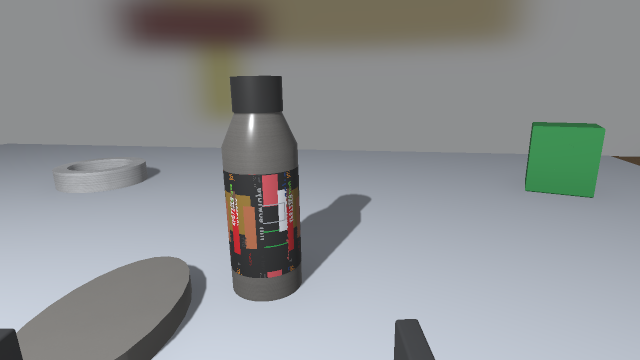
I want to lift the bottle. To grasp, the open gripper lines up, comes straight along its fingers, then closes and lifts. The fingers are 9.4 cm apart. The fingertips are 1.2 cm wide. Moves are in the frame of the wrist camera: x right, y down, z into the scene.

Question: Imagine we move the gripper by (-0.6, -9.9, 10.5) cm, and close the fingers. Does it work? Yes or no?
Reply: Yes
